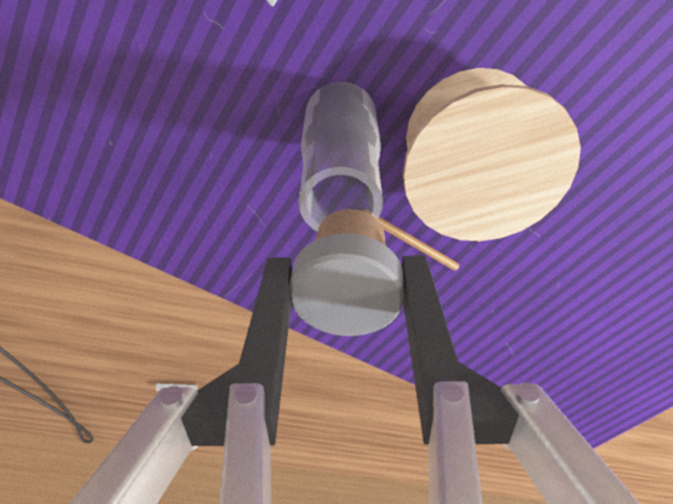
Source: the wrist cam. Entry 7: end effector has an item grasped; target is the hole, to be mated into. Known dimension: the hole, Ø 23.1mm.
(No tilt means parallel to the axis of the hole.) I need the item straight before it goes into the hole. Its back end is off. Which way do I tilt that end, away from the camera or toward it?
Toward the camera.

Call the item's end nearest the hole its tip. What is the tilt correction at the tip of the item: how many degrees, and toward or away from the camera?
2° away from the camera

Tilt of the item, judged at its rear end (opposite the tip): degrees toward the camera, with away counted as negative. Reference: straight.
-2°

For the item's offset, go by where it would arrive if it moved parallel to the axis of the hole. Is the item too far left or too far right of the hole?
right

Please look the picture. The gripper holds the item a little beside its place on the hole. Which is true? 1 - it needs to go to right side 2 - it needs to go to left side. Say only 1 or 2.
2

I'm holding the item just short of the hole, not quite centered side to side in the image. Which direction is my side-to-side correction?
Leftward.

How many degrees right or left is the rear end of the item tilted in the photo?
4° left.
